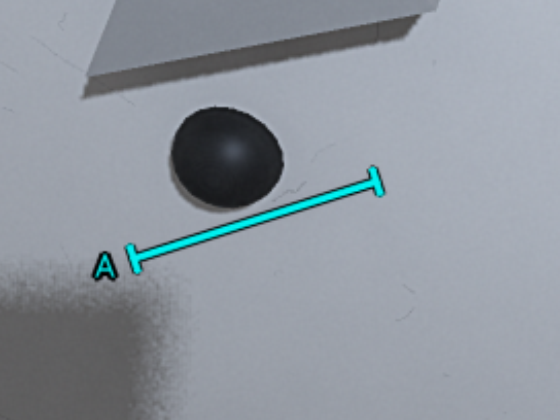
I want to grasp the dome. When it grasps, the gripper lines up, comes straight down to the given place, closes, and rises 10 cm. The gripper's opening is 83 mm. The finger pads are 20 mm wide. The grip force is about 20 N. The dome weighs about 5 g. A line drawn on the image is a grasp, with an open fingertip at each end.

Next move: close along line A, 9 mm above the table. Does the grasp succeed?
No
